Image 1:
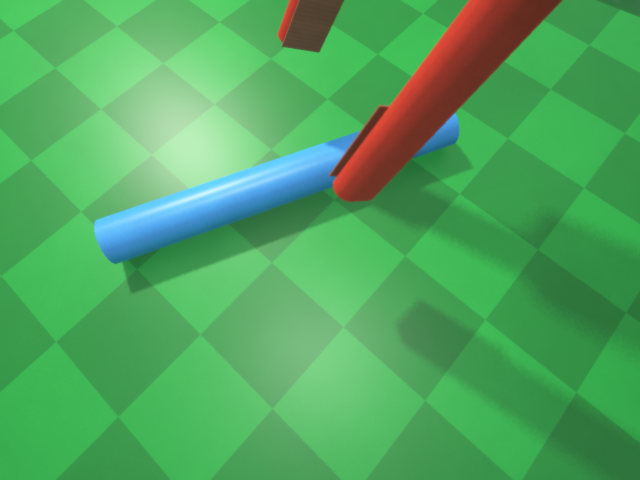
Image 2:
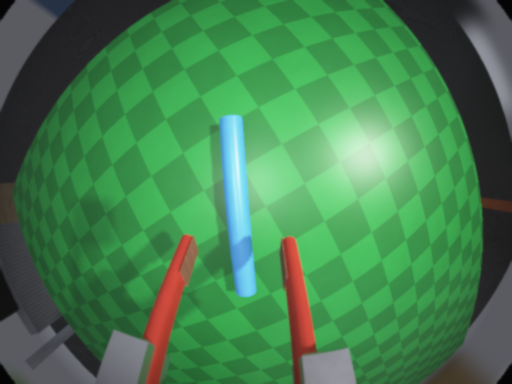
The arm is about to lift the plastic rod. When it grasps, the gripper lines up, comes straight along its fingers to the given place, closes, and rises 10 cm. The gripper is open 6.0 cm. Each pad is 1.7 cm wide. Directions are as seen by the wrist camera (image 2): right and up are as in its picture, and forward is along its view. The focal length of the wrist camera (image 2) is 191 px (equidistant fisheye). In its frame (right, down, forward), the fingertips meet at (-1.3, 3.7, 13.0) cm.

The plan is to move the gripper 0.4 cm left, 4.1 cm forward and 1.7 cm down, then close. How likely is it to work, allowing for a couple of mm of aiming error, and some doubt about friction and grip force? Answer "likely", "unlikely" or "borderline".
likely

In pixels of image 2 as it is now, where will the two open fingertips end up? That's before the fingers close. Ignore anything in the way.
(206, 249) and (270, 251)

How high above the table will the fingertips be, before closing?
0.8 cm
